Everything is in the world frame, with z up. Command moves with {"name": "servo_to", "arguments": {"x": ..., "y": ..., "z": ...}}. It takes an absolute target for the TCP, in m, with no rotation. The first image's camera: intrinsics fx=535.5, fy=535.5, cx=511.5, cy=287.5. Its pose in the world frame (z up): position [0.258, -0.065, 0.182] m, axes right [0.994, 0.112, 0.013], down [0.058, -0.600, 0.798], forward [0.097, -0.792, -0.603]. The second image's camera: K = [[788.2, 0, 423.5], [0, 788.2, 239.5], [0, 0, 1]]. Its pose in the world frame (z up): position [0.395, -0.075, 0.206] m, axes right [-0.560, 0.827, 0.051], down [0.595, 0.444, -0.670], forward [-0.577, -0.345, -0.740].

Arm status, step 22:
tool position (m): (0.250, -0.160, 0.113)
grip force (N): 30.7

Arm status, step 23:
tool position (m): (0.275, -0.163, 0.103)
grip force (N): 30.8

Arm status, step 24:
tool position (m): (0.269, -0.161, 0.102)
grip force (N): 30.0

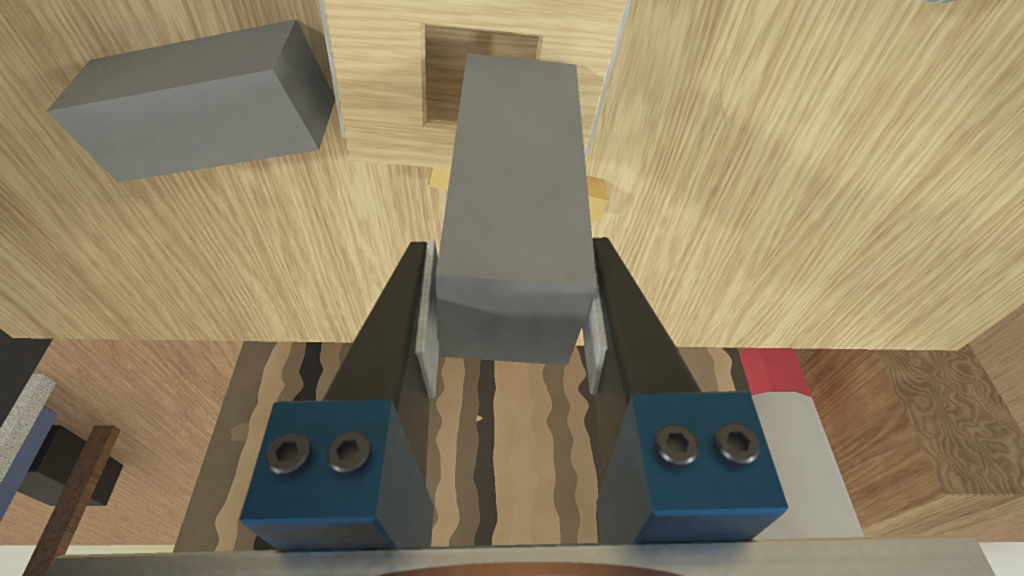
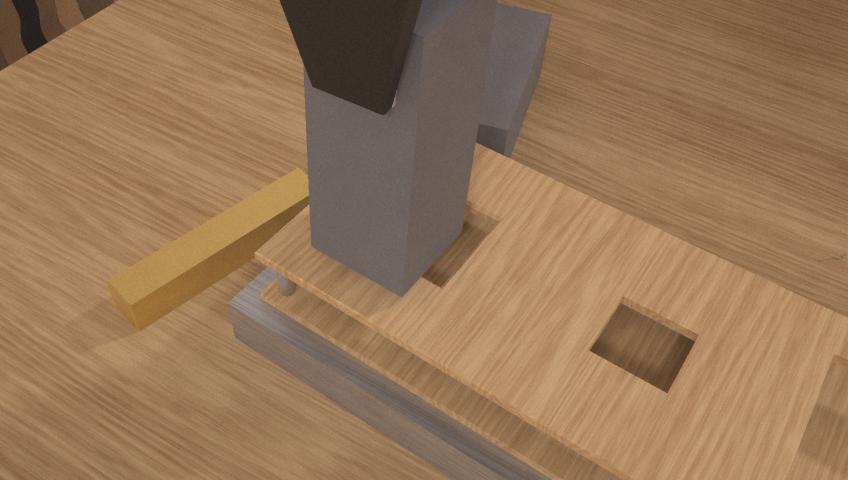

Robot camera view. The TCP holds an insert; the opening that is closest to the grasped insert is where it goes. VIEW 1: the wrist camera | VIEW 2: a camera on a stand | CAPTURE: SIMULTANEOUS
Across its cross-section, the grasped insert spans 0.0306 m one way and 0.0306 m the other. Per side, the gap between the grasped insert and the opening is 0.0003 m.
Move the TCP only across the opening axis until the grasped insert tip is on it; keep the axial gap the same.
{"name": "servo_to", "arguments": {"x": 0.257, "y": -0.156, "z": 0.102}}
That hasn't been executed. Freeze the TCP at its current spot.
{"name": "servo_to", "arguments": {"x": 0.269, "y": -0.161, "z": 0.102}}
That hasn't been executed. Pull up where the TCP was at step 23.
(0.275, -0.163, 0.103)
